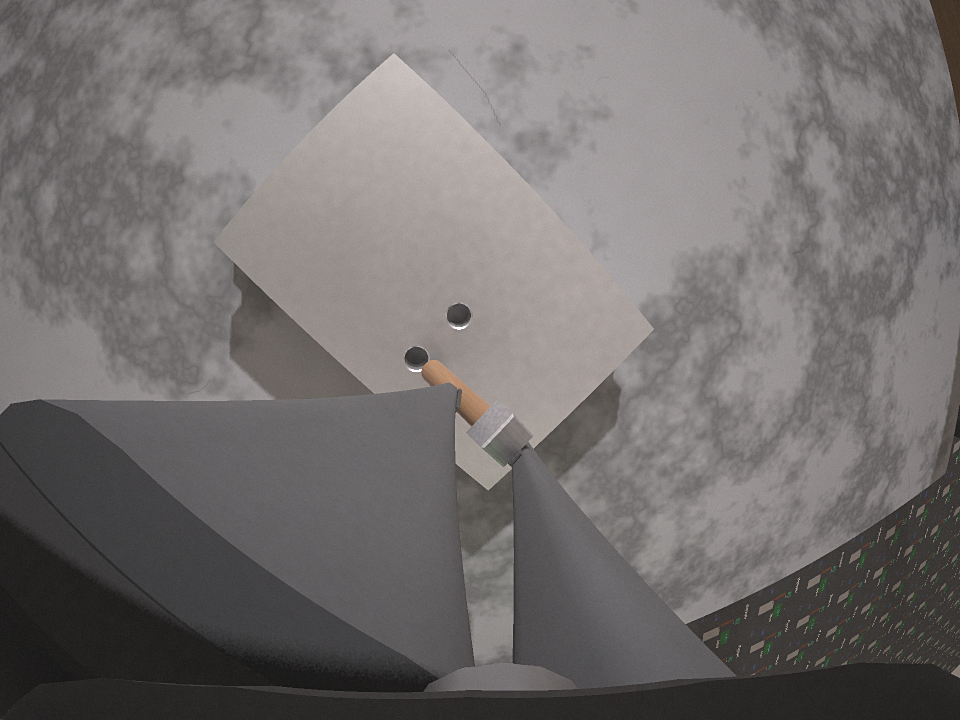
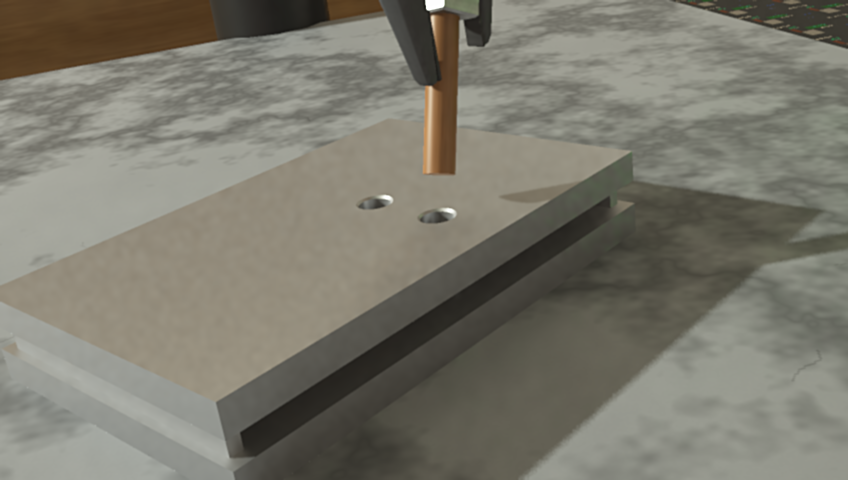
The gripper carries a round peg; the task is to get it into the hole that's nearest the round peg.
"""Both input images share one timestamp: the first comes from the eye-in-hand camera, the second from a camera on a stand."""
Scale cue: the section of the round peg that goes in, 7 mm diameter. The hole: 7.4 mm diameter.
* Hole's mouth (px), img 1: x=416, y=358
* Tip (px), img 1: x=432, y=370
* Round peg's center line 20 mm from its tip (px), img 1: x=464, y=400
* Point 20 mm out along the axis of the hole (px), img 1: x=416, y=377
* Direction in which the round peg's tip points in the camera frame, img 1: [-0.51, -0.38, 0.77]
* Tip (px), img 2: x=439, y=174
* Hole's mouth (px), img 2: x=436, y=215
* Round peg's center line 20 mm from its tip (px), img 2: x=441, y=81
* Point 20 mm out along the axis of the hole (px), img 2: x=425, y=126
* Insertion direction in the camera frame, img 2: [0.13, 0.91, 0.39]
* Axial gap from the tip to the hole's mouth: 7.6 mm
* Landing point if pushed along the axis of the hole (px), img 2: x=443, y=207
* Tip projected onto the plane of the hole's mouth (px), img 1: x=431, y=364
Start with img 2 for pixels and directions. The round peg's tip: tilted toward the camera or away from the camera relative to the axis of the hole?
Toward
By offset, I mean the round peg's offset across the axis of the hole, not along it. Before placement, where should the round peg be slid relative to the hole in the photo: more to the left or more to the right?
It should be slid more to the left.
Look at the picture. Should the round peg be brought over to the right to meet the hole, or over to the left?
left
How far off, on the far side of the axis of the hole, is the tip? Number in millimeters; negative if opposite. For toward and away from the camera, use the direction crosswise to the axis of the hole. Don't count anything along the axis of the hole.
+4.6
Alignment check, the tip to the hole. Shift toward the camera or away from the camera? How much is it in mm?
Toward, 4.6 mm
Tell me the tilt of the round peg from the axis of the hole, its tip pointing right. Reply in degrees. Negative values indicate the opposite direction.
-9
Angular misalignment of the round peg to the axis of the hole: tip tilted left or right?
Left
